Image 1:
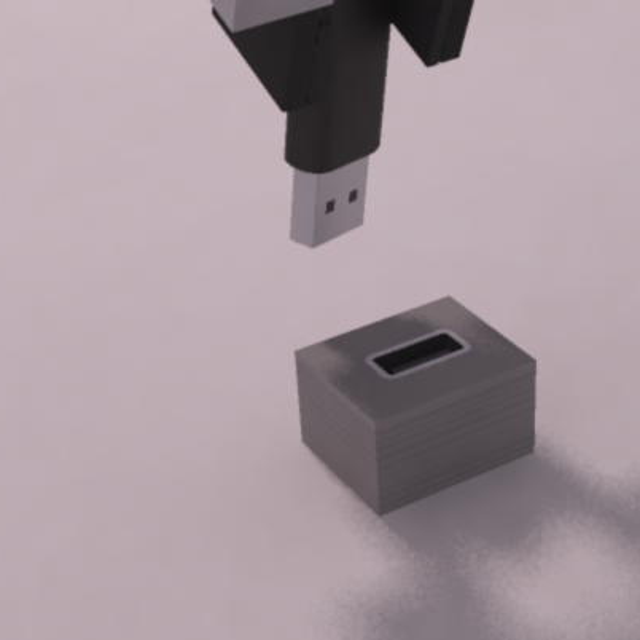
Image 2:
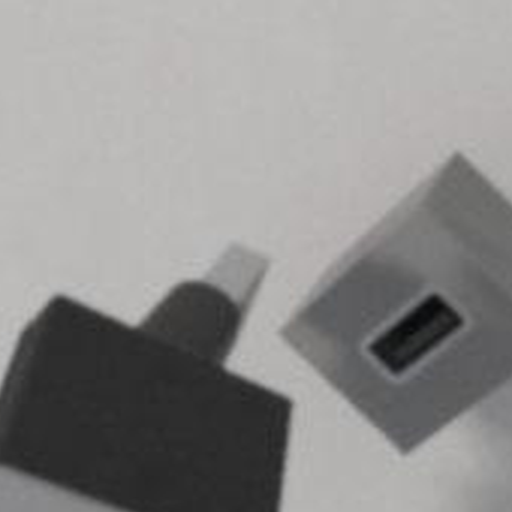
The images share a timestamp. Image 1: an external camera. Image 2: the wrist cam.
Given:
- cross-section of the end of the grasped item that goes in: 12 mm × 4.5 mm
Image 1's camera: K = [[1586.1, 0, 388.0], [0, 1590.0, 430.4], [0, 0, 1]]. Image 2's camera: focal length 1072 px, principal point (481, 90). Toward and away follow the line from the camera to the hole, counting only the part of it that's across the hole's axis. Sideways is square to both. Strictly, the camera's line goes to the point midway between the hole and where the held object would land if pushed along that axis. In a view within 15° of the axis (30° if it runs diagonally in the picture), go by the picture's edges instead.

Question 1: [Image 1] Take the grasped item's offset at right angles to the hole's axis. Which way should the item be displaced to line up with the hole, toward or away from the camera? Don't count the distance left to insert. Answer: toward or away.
toward

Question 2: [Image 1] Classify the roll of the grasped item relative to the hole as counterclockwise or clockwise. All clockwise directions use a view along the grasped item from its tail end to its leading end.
Counterclockwise

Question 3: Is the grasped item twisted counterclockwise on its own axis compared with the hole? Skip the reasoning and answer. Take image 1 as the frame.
Yes

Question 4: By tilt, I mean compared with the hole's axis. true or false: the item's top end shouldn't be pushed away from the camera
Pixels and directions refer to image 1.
true

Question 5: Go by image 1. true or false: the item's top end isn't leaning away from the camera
false

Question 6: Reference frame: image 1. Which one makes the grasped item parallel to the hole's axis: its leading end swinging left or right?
Right

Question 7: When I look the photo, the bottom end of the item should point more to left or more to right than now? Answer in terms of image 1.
right
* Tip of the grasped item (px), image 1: (326, 232)
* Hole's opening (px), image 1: (418, 353)
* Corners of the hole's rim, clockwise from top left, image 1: (370, 359), (445, 332), (465, 348), (390, 376)
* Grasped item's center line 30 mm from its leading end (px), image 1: (341, 30)
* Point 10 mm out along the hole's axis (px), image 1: (416, 292)
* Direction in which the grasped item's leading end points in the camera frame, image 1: [-0.09, 0.84, 0.53]
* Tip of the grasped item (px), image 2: (234, 295)
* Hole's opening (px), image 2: (415, 335)
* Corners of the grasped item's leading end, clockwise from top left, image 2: (233, 239), (272, 257), (235, 348), (197, 331)
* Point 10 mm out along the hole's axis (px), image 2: (387, 386)
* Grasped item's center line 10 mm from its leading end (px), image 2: (196, 342)
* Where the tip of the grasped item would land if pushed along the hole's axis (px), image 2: (282, 239)
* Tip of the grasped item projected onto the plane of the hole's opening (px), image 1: (331, 305)

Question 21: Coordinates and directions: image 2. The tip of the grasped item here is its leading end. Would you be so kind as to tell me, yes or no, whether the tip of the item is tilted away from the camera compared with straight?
Yes

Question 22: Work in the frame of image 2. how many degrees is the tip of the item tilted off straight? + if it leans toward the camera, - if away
-7°
